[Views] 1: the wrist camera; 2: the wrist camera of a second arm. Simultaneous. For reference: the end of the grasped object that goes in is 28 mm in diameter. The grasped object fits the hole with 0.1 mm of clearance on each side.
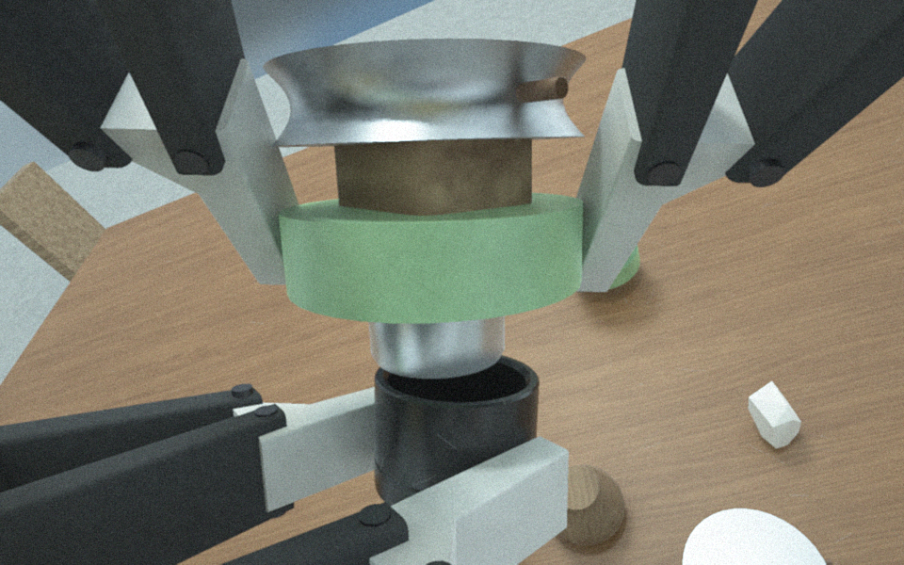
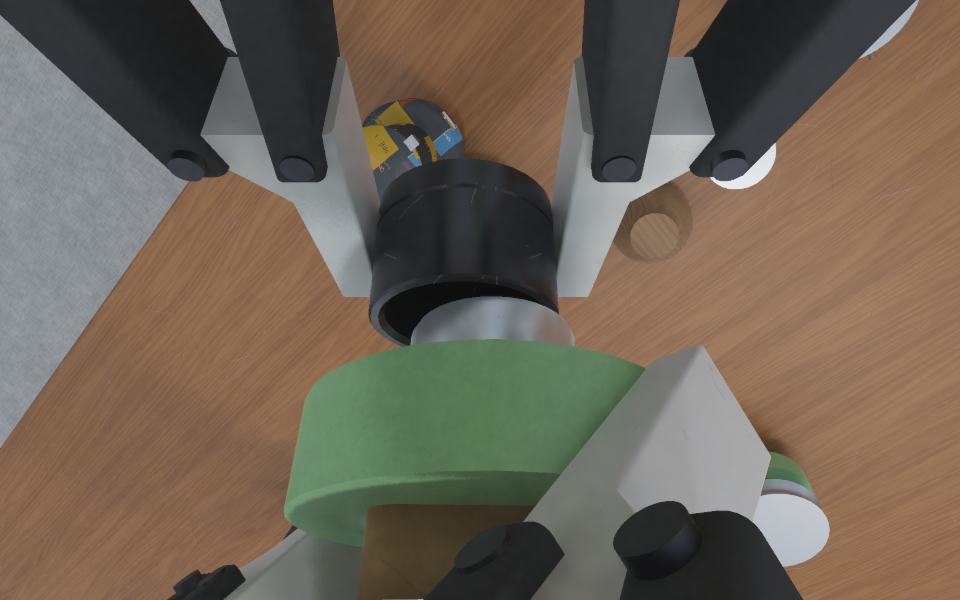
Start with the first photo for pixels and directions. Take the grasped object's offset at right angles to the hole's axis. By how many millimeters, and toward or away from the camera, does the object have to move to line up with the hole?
3.3 mm toward the camera.
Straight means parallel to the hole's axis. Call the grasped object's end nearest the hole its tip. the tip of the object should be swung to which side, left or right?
left
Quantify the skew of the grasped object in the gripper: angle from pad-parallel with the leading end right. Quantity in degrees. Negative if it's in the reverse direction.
3
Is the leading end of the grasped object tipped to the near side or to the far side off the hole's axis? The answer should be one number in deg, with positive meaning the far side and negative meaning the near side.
3
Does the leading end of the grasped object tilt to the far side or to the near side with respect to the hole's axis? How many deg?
Far side, 3°
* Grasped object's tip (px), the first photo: (438, 352)
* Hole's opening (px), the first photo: (456, 373)
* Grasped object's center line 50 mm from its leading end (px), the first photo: (428, 103)
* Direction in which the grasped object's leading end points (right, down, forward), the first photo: [0.03, 0.97, 0.24]
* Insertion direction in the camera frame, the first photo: [-0.02, 0.98, 0.18]
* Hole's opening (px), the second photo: (464, 323)
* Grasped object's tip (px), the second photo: (492, 337)
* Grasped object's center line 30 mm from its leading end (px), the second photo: (491, 518)
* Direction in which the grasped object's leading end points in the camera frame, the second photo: [0.01, -0.84, 0.54]
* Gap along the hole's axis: 3.3 mm
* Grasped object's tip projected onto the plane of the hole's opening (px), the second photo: (492, 320)
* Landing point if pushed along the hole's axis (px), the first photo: (438, 367)
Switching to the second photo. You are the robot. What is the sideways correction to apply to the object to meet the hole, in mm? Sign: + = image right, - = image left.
-5.0 mm
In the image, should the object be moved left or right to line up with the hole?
Left
